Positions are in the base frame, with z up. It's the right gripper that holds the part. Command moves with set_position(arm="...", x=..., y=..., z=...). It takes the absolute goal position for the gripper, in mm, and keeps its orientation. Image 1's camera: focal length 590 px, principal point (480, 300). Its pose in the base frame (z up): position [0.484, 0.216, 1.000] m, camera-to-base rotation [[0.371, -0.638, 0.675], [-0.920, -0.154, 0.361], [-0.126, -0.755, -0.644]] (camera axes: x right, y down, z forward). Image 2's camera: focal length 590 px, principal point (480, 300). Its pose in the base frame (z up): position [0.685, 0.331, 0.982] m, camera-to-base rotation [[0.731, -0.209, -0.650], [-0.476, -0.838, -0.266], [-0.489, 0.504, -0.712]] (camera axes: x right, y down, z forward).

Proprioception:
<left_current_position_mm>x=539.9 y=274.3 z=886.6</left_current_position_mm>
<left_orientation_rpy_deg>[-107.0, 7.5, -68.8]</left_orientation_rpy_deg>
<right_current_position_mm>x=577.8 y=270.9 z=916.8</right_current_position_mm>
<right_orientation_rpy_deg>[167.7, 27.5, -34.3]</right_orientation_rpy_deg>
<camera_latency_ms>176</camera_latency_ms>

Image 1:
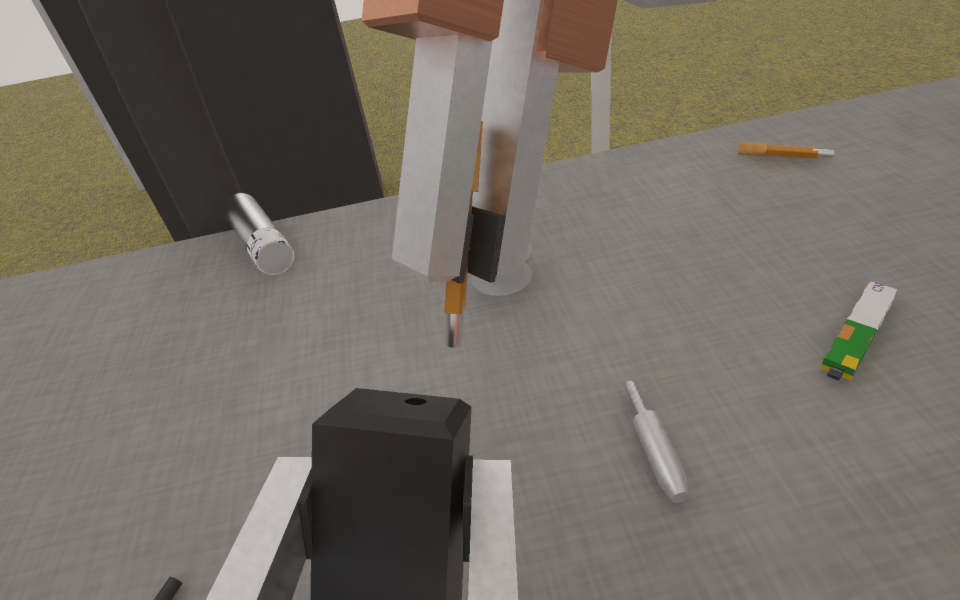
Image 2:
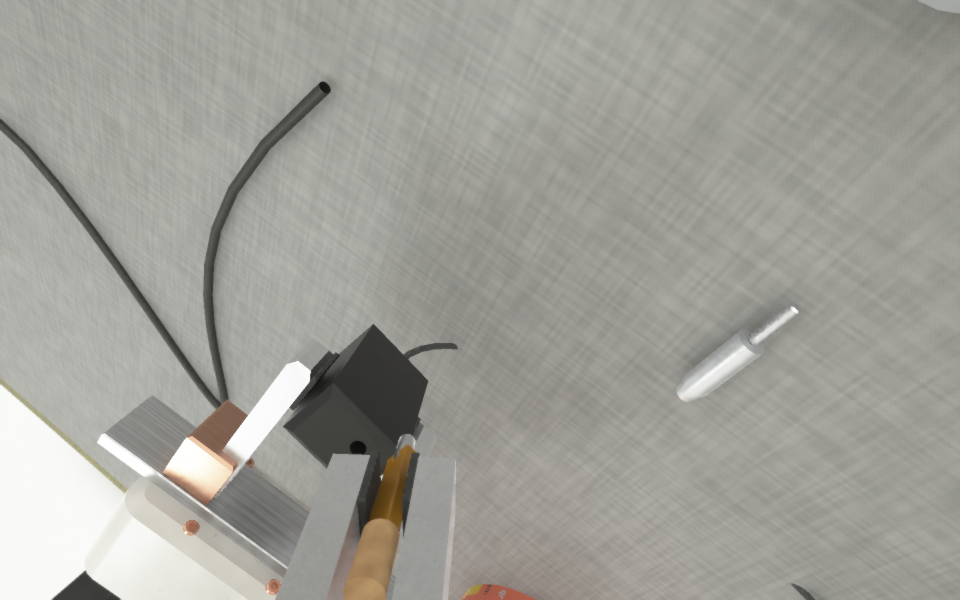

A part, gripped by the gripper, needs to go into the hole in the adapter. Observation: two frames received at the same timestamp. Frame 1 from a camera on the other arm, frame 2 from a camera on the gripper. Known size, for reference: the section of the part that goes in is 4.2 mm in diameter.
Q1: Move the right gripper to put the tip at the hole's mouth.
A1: set_position(arm="right", x=558.9, y=270.9, z=918.6)

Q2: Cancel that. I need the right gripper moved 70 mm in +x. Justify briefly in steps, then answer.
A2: Now at x=577.8 y=270.9 z=916.8
Move by x=70.0 y=0.0 z=0.0
x: 577.8 + 70.0 = 647.8
y: 270.9 + 0.0 = 270.9
z: 916.8 + 0.0 = 916.8
=> set_position(arm="right", x=647.8, y=270.9, z=916.8)
